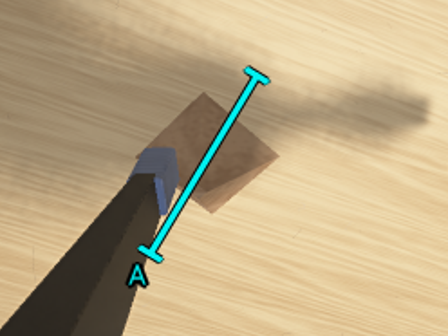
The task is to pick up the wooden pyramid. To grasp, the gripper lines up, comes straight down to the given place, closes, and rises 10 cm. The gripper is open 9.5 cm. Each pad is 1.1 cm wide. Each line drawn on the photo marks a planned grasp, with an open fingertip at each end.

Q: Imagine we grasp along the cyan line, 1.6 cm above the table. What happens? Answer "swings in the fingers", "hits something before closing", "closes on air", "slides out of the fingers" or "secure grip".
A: slides out of the fingers
